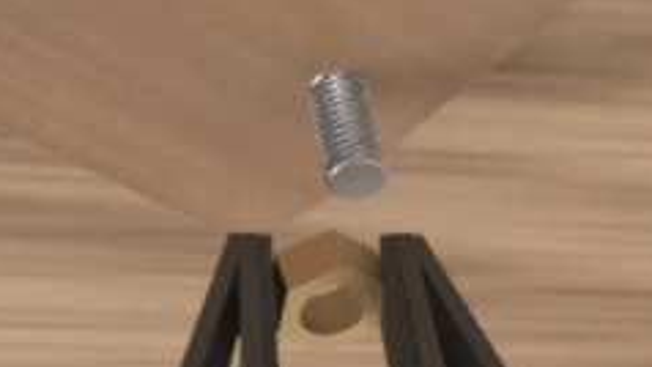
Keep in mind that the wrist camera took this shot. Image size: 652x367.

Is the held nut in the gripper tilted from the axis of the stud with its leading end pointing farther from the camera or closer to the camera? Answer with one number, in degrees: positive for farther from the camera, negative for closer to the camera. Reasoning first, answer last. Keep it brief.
Leading end at (319, 271)
10 mm back along its center line: (349, 349)
If it were straight, that would be at (335, 359)
The difference has a component of 6.3 px closer to the camera
At about 6.52 px/mm, that's 6.3 / 6.52 = 1.0 mm
Its tail end leans asin(1.0 / 10) = 6° that way, so its leading end points farther from the camera
Answer: 6

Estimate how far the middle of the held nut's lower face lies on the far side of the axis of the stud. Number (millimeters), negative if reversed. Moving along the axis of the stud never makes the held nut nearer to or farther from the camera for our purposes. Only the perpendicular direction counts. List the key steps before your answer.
Leading end at (319, 271), stud at (356, 181)
Gap along the axis ≈ 7.6 mm
Pushed straight on, it lands at (307, 208)
Its miss has a component of 17.2 px farther from the camera
Scale that way ≈ 6.75 px/mm
Offset = 17.2 / 6.75 = 2.5 mm
Answer: 2.5

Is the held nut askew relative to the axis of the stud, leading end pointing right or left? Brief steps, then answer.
Leading end at (319, 271)
10 mm back along its center line: (349, 349)
If it were straight, that would be at (335, 359)
The difference has a component of 15.8 px right
At about 11.32 px/mm, that's 15.8 / 11.32 = 1.4 mm
Its tail end leans asin(1.4 / 10) = 8° that way, so its leading end points left
Answer: Left
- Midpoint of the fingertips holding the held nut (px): (324, 270)
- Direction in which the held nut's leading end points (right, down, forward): [-0.22, -0.61, 0.76]
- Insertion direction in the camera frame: [-0.10, -0.71, 0.69]
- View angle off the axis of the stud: 50°
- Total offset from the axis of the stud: 5.6 mm
